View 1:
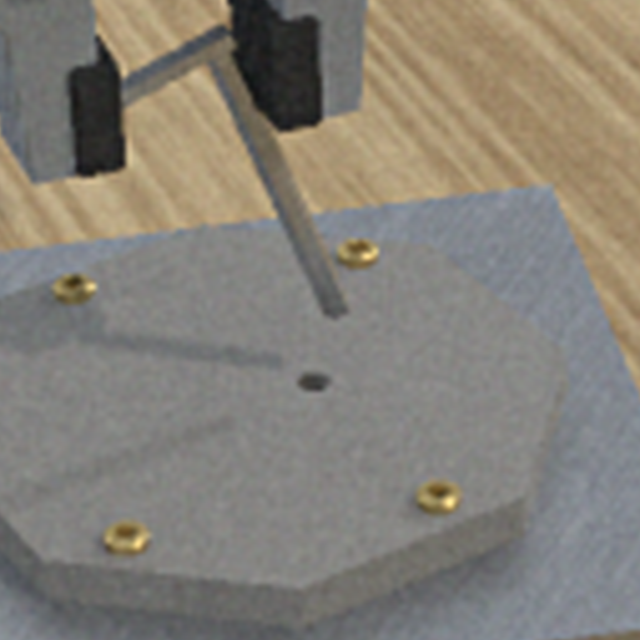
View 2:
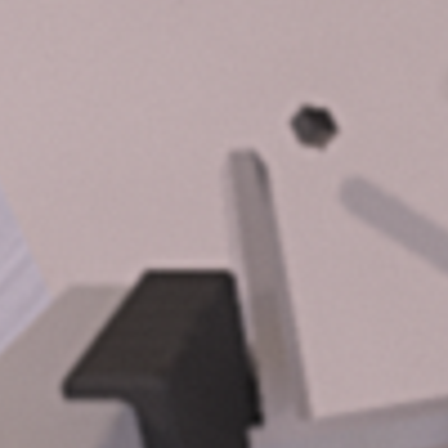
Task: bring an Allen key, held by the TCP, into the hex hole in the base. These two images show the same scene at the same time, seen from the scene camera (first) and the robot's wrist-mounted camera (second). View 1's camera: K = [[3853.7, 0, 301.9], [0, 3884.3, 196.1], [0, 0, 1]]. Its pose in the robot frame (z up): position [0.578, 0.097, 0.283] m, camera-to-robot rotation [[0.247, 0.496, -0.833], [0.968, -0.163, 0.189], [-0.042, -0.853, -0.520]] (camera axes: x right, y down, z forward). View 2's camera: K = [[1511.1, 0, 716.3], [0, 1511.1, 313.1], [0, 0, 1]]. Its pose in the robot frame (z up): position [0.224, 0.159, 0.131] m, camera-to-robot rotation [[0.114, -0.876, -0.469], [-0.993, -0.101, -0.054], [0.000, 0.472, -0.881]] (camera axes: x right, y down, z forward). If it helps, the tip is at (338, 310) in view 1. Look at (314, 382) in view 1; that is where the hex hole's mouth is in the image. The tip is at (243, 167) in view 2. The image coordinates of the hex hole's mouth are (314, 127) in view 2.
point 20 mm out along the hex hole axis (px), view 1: (307, 252)
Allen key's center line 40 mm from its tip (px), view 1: (226, 69)
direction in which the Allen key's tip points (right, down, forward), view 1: [0.35, 0.76, 0.54]
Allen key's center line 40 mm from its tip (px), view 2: (281, 418)
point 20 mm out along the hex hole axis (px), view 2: (256, 216)
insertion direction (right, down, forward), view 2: [0.00, -0.47, 0.88]
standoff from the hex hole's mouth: 10 mm
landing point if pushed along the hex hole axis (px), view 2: (273, 124)
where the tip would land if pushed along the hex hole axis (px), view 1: (341, 376)
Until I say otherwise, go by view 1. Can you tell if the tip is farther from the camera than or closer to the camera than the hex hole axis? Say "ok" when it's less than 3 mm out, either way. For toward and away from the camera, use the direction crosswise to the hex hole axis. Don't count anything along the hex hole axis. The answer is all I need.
ok
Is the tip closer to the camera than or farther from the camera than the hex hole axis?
farther
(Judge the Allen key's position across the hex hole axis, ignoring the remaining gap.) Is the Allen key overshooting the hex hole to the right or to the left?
right
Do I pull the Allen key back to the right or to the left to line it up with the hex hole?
left
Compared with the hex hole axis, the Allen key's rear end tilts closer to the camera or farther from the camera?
closer
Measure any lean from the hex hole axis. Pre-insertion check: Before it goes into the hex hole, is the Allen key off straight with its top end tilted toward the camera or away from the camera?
Its top end is tilted 3° toward the camera.
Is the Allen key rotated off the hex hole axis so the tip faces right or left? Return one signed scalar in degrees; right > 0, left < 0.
18
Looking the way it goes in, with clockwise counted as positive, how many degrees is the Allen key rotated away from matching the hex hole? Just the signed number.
-12
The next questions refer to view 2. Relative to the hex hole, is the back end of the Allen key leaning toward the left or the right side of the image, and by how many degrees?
Toward the right side, 18 degrees
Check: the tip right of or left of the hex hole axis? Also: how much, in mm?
left, 4 mm
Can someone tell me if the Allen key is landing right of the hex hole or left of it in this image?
It's landing left of it.
